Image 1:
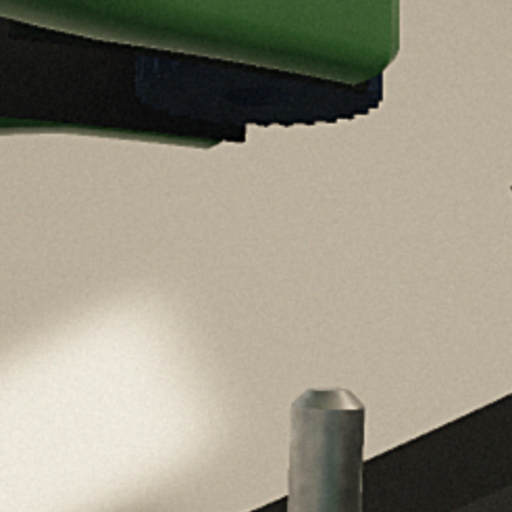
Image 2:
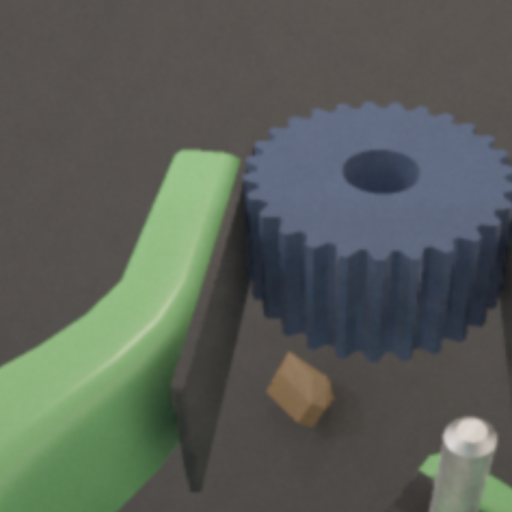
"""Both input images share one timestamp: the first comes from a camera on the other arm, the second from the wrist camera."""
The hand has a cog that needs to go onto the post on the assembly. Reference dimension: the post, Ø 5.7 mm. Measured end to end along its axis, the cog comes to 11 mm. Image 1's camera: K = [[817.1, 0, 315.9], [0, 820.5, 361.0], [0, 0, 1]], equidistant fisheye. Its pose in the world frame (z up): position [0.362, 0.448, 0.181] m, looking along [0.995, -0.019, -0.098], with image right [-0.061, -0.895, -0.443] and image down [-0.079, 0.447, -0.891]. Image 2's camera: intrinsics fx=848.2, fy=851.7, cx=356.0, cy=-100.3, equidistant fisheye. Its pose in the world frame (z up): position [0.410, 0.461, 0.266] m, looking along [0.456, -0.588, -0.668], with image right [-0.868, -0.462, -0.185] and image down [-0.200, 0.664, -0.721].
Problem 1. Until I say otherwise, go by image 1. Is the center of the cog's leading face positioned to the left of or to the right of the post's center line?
left

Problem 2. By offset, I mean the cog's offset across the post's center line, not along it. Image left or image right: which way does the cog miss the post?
Image left

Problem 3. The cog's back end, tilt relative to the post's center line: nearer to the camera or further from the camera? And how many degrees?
further, 0.6°

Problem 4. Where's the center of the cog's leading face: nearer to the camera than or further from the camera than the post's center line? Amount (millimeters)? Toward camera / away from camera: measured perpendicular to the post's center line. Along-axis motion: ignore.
further, 9 mm

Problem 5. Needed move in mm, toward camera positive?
9 mm

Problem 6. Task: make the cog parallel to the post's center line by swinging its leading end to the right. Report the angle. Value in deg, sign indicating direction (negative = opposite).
-0.2
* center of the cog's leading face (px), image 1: x=258, y=97
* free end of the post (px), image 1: x=328, y=389
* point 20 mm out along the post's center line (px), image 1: x=338, y=126
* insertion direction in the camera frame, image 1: [-0.04, 1.00, 0.06]
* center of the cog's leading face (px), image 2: x=375, y=270
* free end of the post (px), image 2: x=472, y=430
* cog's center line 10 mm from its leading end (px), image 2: x=380, y=178
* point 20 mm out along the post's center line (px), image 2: x=498, y=300
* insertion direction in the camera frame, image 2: [-0.04, 0.95, 0.30]
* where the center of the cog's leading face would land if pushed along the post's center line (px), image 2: x=363, y=437
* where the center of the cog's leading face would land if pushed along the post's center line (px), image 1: x=247, y=376
